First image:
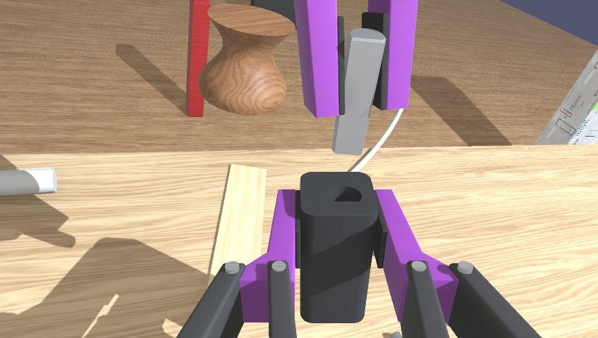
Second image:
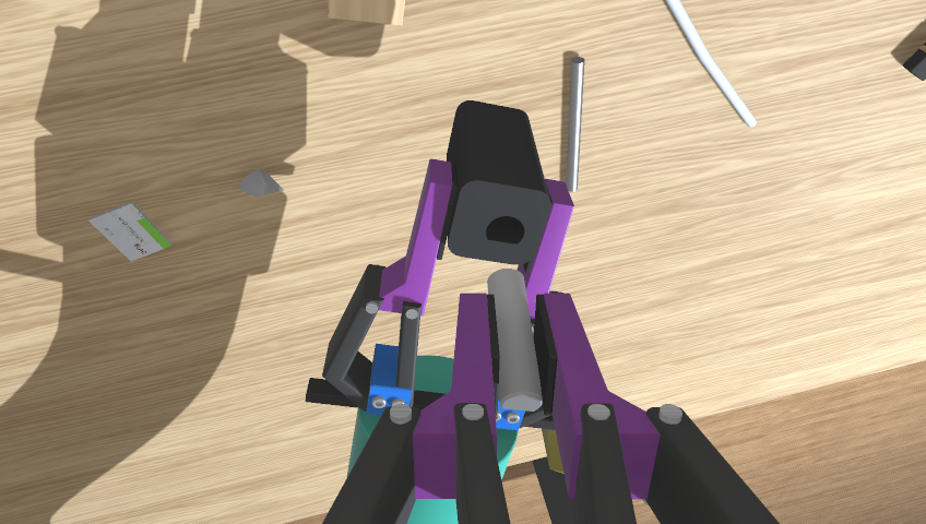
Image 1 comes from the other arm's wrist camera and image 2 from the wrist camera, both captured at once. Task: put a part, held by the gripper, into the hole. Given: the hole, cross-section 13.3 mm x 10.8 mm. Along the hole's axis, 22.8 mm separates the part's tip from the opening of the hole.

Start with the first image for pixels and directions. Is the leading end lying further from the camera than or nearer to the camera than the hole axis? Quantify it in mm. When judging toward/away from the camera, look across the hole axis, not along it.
nearer, 3 mm

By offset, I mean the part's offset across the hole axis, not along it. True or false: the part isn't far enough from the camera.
True

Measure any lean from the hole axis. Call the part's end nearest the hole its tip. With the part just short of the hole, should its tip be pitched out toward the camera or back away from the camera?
Out toward the camera

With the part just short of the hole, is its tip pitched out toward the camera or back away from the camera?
Back away from the camera

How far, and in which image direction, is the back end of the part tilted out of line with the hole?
5° to the right
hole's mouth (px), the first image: (345, 195)
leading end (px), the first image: (346, 149)
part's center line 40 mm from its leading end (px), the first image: (364, 49)
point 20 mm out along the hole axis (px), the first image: (348, 153)
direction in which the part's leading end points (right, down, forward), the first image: [-0.06, 0.75, 0.66]
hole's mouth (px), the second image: (505, 232)
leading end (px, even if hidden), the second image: (505, 279)
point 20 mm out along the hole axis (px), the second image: (510, 268)
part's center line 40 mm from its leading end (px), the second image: (519, 390)
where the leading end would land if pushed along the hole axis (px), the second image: (500, 237)
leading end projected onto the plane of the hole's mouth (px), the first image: (343, 198)
